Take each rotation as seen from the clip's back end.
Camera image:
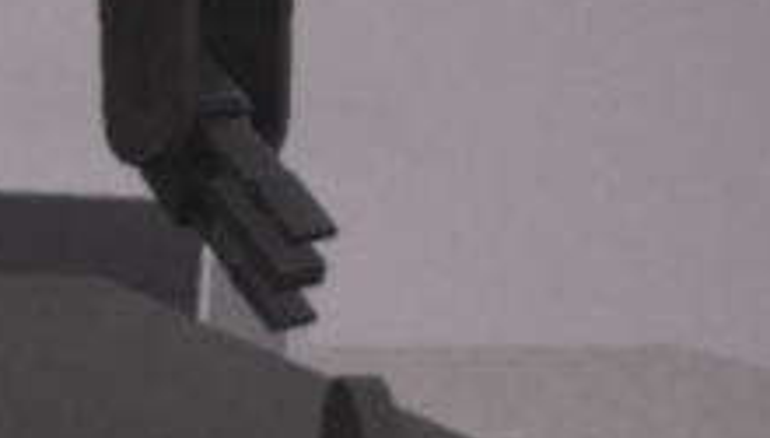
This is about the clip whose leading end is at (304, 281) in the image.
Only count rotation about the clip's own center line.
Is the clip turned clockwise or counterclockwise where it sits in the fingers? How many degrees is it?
clockwise, 20°
